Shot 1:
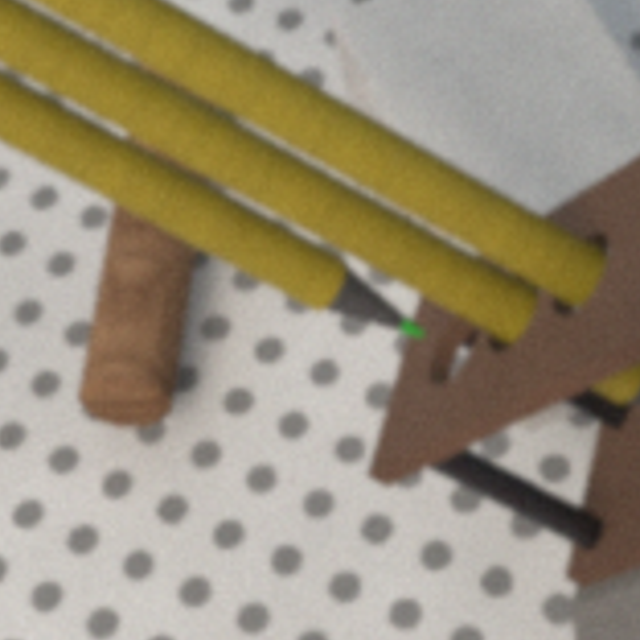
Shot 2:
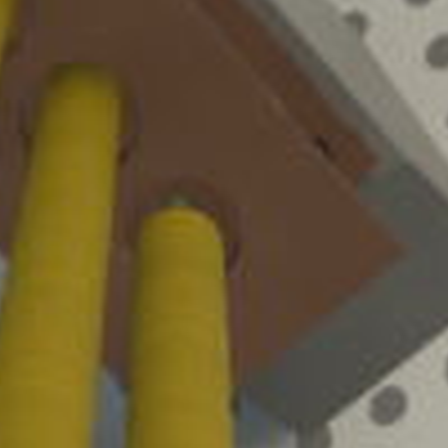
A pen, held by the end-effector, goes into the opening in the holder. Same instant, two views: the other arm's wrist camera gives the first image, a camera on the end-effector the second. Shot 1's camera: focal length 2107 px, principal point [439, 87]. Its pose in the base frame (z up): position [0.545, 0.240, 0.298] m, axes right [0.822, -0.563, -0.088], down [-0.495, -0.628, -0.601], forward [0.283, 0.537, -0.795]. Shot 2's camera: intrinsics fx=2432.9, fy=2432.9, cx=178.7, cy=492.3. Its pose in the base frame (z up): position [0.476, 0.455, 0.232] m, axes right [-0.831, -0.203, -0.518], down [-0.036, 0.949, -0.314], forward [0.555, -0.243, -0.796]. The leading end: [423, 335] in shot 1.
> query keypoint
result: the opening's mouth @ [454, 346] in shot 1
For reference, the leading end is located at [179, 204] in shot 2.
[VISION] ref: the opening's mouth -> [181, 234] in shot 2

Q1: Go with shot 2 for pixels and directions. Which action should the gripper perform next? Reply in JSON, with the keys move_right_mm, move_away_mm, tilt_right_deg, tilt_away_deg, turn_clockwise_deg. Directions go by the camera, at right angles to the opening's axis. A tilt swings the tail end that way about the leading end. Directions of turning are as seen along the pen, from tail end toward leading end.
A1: {"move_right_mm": 0.2, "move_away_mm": 5.1, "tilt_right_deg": 0, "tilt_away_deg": 0, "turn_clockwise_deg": 0}
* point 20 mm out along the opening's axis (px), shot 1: [332, 279]
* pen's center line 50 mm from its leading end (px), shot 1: [98, 158]
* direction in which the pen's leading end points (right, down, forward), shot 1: [0.82, 0.48, 0.31]
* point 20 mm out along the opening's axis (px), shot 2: [181, 298]
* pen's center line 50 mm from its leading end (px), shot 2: [179, 386]
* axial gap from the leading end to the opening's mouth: 6.7 mm
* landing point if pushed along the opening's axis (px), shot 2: [179, 185]
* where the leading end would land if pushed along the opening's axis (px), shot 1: [464, 357]
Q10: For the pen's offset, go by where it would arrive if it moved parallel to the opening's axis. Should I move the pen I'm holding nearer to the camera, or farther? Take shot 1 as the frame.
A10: I should move it farther.
